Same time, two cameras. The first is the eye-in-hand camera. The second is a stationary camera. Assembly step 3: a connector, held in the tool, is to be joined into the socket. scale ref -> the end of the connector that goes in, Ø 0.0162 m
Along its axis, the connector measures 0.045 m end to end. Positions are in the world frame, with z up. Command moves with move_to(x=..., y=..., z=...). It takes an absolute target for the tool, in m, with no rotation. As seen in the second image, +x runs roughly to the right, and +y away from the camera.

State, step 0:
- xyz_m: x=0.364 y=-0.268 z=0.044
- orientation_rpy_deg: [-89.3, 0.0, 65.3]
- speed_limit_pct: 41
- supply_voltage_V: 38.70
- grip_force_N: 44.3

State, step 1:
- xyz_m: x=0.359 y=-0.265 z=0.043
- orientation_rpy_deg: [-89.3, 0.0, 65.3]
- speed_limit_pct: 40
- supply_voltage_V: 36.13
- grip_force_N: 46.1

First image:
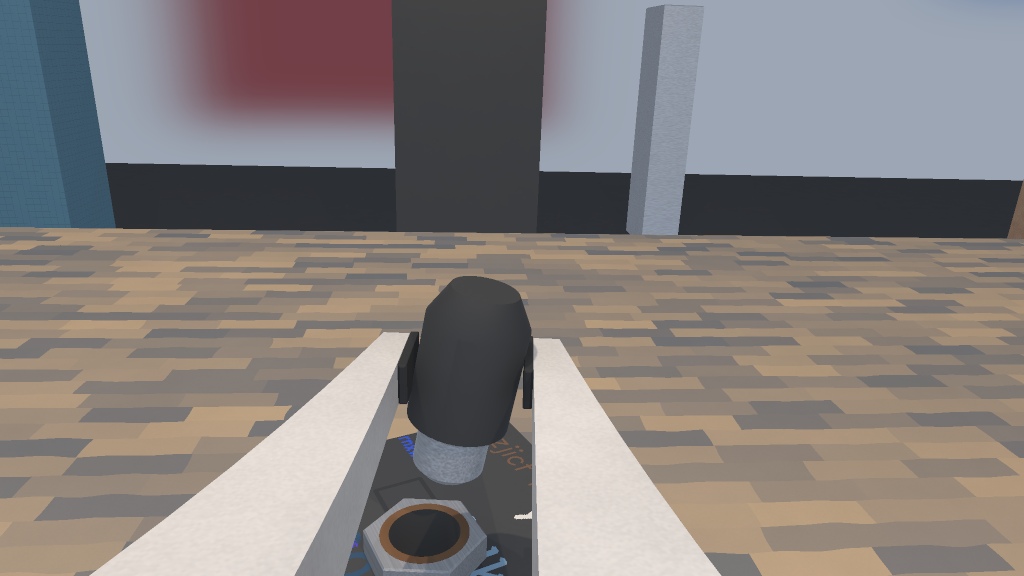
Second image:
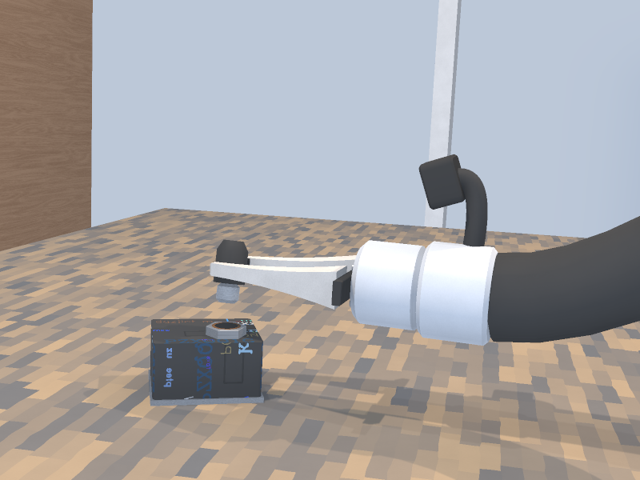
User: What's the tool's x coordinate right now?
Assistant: 0.359

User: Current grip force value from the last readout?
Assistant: 46.1 N
